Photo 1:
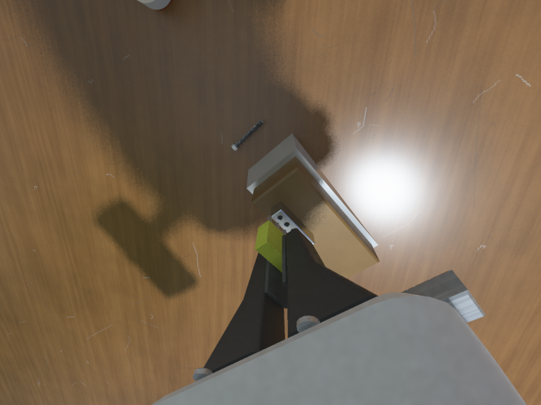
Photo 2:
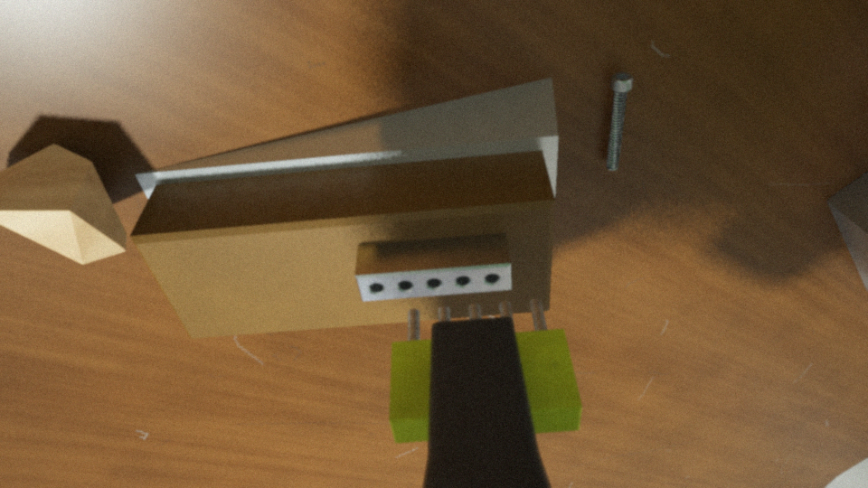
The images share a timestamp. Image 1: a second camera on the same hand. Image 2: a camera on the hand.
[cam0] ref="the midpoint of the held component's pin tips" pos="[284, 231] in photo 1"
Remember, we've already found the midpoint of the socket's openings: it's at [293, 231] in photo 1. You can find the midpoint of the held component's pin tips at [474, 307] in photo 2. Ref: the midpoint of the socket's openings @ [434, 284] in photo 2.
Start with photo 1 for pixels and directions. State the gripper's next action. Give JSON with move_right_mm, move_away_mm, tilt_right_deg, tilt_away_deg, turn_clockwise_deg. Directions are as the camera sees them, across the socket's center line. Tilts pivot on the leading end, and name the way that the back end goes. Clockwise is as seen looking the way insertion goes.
{"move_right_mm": 4.4, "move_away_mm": 5.0, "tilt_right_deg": 1, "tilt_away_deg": -1, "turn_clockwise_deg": 0}

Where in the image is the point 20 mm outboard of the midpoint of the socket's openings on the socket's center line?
[295, 259]

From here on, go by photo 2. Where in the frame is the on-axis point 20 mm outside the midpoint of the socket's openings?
[436, 381]

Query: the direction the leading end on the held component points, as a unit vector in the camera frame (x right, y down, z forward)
[-0.02, -0.67, 0.74]

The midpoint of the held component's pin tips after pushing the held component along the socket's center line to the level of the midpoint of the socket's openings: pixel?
[471, 279]

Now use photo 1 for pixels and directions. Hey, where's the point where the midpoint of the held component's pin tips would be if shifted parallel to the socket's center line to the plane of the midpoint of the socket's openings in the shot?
[284, 223]
